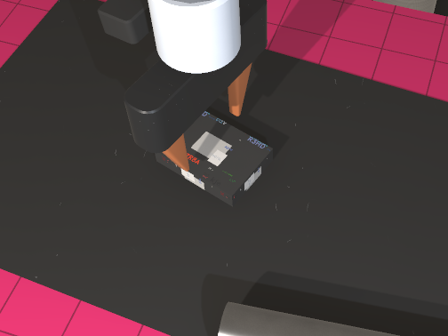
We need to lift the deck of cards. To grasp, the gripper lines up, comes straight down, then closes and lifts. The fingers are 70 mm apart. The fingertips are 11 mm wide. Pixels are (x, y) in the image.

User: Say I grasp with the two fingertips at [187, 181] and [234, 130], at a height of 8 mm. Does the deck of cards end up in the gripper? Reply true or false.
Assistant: true
